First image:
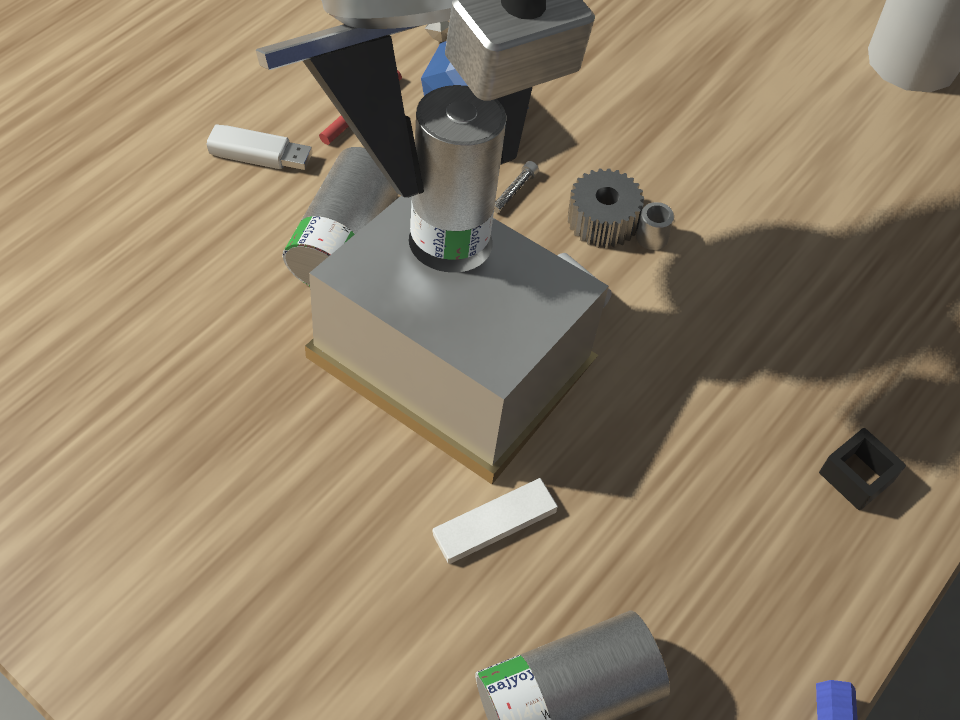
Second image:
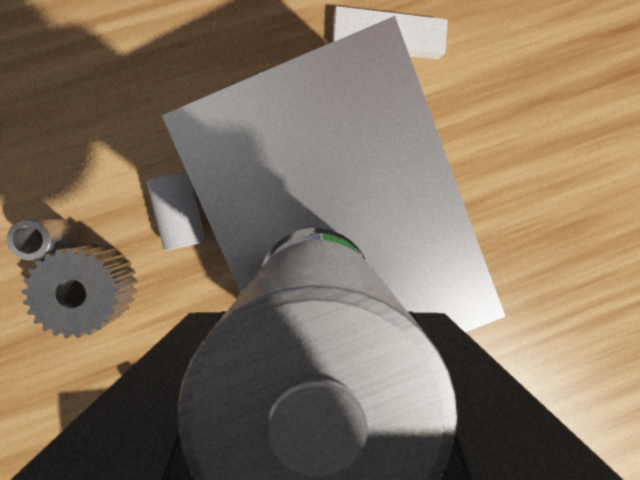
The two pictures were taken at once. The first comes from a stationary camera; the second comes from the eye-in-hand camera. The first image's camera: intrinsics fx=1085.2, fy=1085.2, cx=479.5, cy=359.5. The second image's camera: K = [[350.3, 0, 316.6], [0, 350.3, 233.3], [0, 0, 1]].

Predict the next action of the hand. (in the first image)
It's lined up and straight, so push it straight in.
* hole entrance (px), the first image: [450, 241]
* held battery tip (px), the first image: [450, 230]
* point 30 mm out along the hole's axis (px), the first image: [455, 188]
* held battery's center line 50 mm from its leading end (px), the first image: [459, 136]
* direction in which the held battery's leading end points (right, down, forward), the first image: [-0.09, 0.60, 0.80]
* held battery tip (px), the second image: [317, 289]
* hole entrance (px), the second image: [315, 283]
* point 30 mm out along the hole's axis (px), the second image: [314, 316]
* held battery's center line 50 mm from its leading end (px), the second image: [317, 376]
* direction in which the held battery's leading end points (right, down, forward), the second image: [0.00, -0.10, 0.99]
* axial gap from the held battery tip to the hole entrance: 6.7 mm
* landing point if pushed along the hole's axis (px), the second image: [317, 283]
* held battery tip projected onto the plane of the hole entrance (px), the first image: [449, 241]
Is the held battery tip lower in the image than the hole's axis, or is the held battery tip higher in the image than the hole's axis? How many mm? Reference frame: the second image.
0.0 mm
